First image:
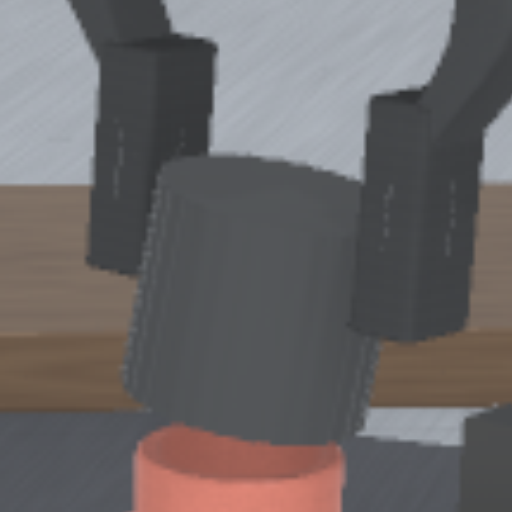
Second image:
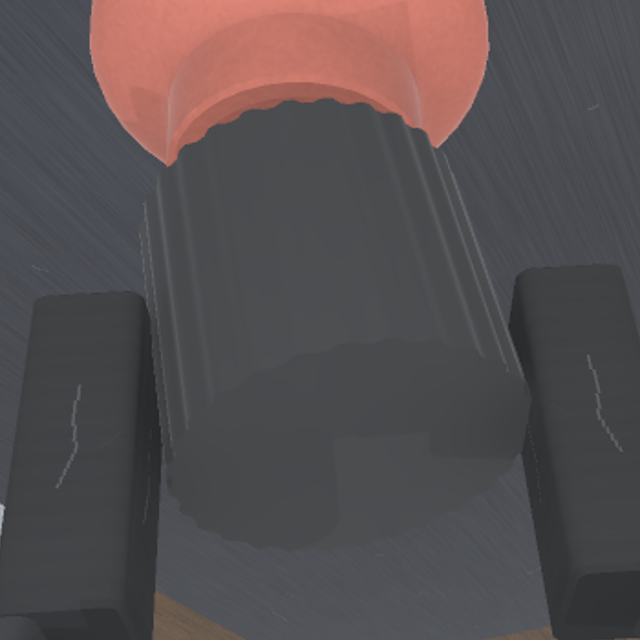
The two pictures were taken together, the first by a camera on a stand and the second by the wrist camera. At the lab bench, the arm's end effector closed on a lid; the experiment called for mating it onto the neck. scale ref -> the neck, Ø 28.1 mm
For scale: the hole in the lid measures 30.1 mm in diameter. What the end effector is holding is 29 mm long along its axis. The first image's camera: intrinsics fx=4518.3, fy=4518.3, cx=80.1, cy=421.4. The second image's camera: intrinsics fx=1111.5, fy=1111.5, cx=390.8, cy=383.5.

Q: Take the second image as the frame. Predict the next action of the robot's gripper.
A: Tilt the lid's rear end 7° to the left and 5° further from the camera, pivoting on its leading end. Then push it straight on.
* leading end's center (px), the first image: (242, 400)
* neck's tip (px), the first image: (240, 449)
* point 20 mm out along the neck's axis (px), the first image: (244, 308)
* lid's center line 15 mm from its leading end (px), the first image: (263, 295)
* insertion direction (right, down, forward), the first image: [-0.02, 0.95, 0.31]
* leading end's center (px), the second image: (302, 226)
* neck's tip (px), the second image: (298, 175)
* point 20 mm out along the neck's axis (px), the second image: (304, 327)
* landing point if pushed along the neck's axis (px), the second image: (300, 175)
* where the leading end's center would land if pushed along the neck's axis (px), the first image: (241, 450)
